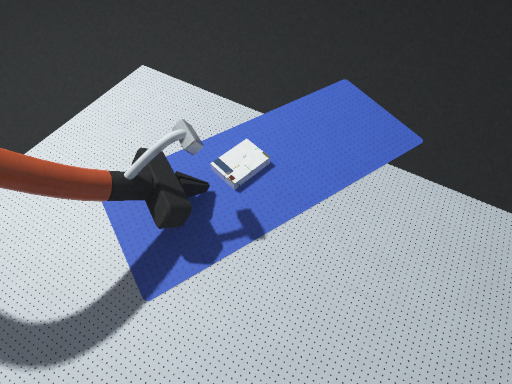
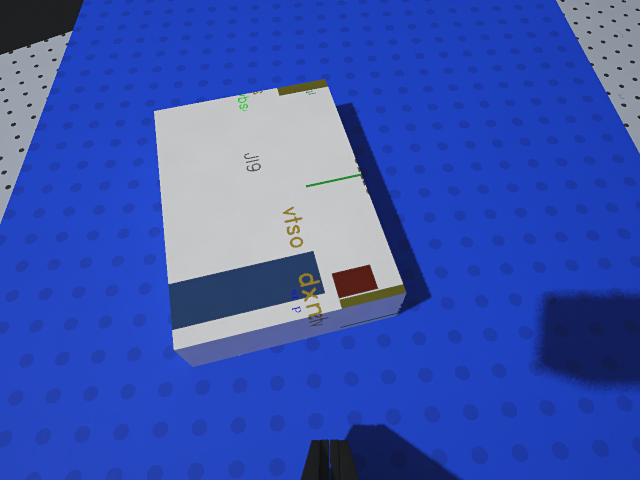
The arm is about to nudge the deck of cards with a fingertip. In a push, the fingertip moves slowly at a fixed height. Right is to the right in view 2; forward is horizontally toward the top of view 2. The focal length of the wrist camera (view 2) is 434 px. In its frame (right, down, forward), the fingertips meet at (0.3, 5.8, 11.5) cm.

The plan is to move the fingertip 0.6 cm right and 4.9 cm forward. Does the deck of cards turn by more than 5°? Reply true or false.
true

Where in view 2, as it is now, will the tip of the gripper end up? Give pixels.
(347, 288)

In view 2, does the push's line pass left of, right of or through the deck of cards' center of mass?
Right of it
